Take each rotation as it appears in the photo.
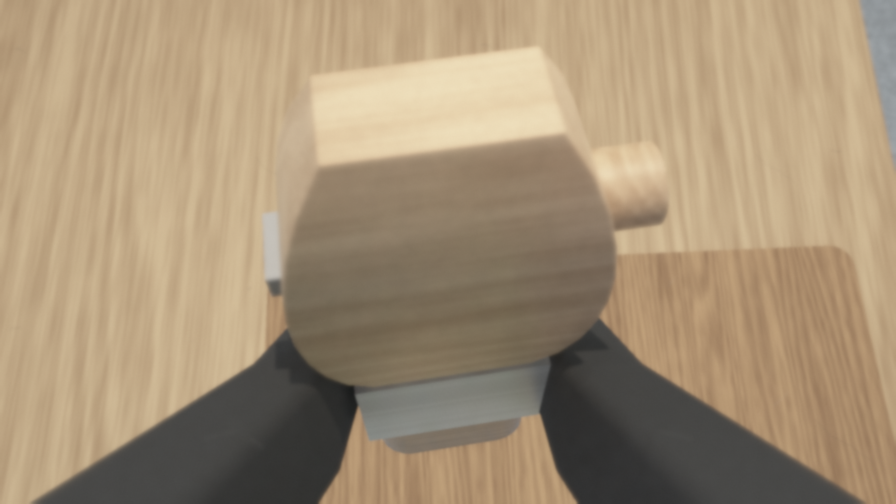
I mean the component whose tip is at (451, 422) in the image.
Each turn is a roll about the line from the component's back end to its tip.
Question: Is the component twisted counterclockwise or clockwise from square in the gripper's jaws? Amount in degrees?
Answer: Counterclockwise, 9°
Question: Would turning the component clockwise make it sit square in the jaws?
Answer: Yes
